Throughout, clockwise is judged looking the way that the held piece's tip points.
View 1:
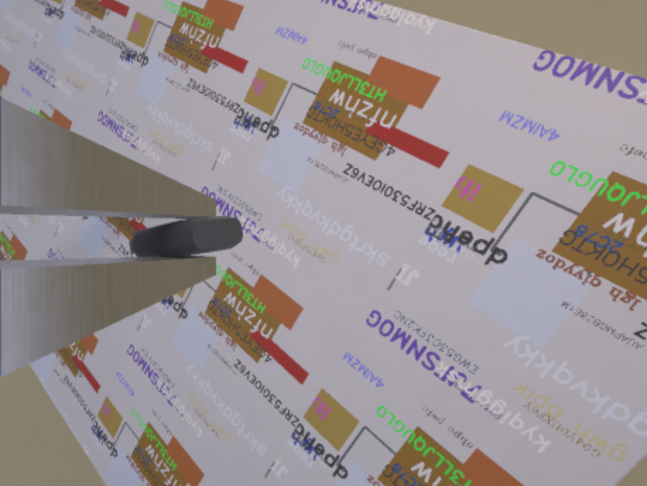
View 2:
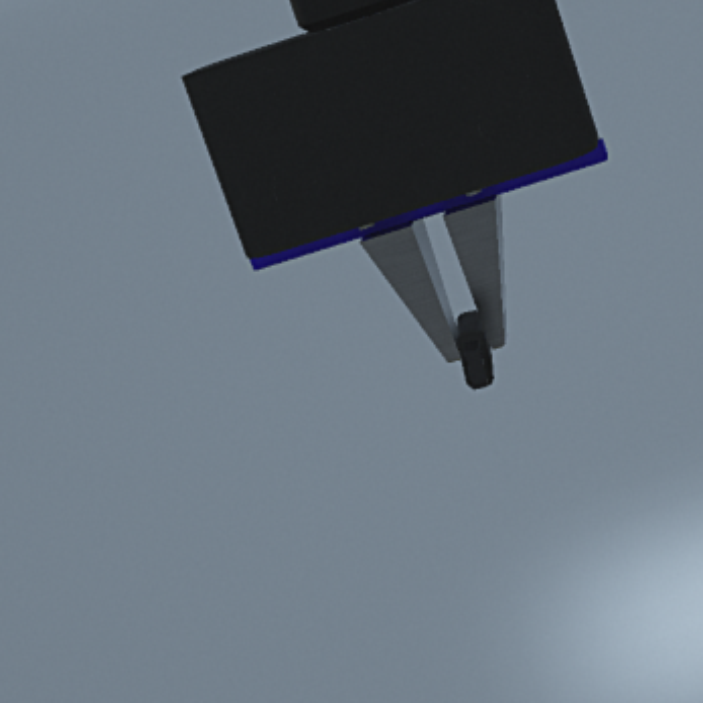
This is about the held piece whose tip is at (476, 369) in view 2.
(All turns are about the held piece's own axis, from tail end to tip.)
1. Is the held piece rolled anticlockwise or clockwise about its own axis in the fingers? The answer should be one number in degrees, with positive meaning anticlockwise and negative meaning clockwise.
7
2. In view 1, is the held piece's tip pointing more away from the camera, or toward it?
Away
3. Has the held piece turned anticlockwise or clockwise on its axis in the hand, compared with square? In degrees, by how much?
Anticlockwise, 7 degrees
